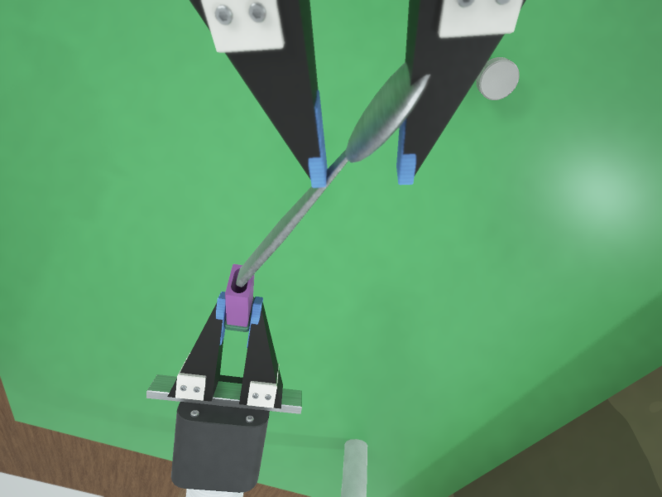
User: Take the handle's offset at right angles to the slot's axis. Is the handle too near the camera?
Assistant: Yes
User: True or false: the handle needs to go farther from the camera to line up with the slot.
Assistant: True
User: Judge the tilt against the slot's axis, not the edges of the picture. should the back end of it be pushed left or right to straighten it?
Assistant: left
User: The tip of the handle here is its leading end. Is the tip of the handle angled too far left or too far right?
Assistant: Too far left
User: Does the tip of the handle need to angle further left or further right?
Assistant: Further right
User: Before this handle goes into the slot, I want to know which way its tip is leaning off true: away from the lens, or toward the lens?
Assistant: Away from the lens
